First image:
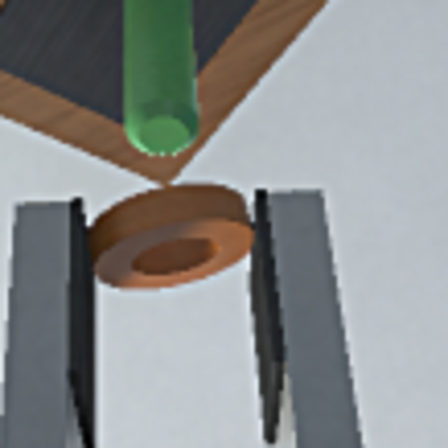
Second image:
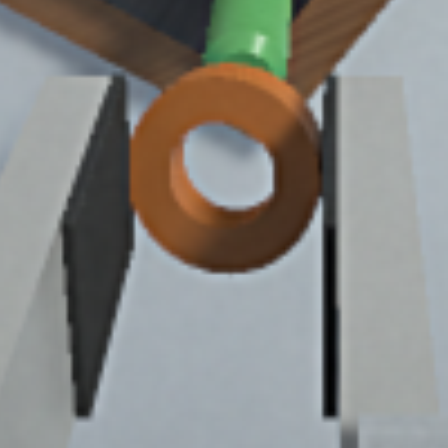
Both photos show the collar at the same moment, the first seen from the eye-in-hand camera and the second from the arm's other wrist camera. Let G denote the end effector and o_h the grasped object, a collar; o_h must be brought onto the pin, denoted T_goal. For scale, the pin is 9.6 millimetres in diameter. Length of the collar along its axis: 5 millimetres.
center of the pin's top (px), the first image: (163, 135)
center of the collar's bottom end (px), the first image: (167, 220)
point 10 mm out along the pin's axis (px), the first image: (165, 190)
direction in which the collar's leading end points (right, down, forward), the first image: [-0.21, -0.90, 0.38]
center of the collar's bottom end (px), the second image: (233, 157)
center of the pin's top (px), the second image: (244, 75)
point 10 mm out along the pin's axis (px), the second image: (237, 134)
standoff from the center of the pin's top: 14.4 mm
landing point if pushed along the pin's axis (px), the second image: (243, 70)
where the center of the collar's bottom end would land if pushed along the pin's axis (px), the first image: (163, 140)
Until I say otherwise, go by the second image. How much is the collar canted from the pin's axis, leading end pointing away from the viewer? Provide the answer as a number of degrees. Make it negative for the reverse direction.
+18
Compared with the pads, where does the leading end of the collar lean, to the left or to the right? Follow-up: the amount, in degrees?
right, 9 degrees
